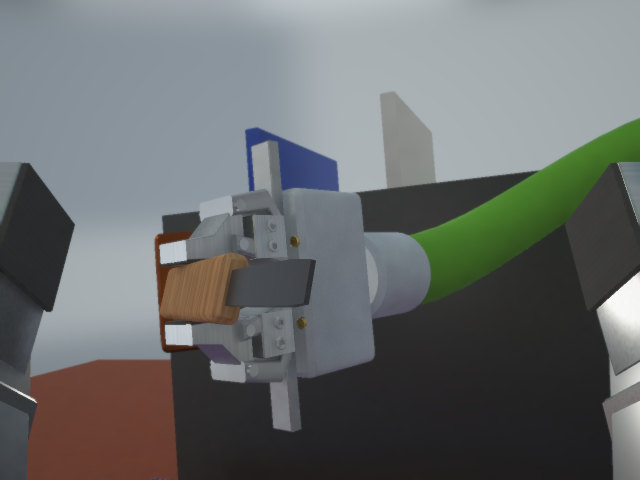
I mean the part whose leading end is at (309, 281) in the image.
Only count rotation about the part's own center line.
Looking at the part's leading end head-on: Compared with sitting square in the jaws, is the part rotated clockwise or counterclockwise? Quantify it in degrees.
16.2° clockwise
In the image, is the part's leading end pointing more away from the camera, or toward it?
Toward
